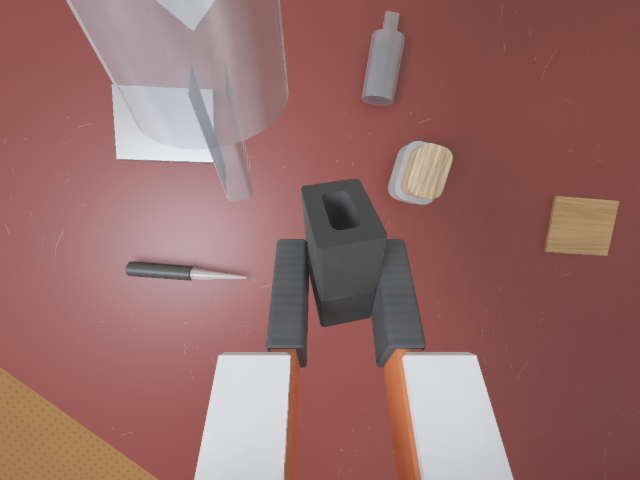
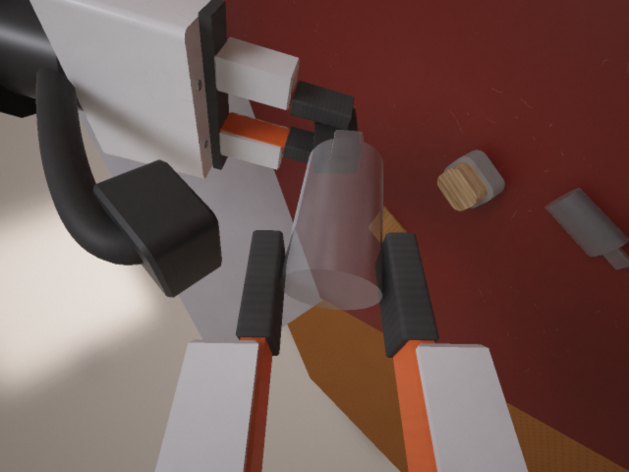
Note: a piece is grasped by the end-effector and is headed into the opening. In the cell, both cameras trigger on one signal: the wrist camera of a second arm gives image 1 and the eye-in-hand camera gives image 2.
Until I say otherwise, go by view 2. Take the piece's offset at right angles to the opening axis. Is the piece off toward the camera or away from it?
toward
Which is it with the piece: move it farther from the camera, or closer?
Move it farther from the camera, 22 mm.
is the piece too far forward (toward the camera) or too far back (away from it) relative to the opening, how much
too far forward, 22 mm
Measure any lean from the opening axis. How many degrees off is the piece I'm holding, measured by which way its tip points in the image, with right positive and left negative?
7.3°
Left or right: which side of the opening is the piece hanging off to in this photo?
right
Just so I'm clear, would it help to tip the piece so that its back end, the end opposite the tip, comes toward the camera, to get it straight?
No
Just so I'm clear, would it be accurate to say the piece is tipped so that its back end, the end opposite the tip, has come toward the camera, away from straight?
Yes
